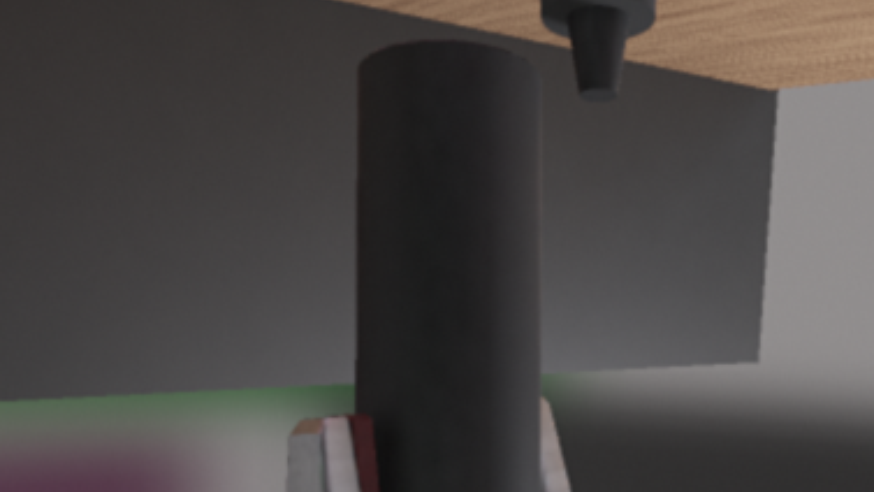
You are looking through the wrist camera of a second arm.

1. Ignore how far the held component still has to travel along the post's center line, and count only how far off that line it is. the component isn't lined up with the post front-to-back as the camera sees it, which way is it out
forward, toward the camera
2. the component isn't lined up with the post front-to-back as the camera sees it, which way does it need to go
back, away from the camera
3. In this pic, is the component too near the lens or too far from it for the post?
Too near
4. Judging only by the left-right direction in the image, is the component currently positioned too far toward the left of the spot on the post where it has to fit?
Yes
